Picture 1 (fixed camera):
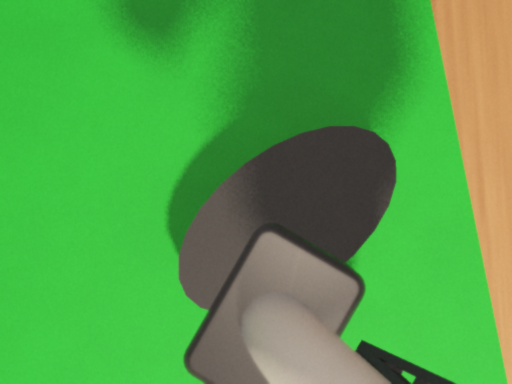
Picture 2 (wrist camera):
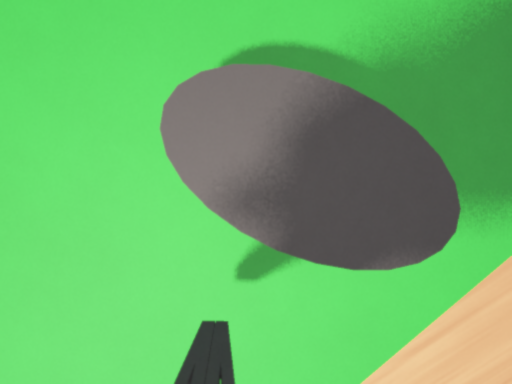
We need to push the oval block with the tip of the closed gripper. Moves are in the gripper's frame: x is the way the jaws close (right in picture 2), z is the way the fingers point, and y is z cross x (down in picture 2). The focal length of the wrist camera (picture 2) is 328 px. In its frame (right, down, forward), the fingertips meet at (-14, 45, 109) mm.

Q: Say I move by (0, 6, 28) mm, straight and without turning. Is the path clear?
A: No.

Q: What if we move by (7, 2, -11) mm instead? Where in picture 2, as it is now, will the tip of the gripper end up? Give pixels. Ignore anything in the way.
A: (233, 357)

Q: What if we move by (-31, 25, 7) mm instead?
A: (135, 371)

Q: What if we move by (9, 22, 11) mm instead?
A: (241, 357)
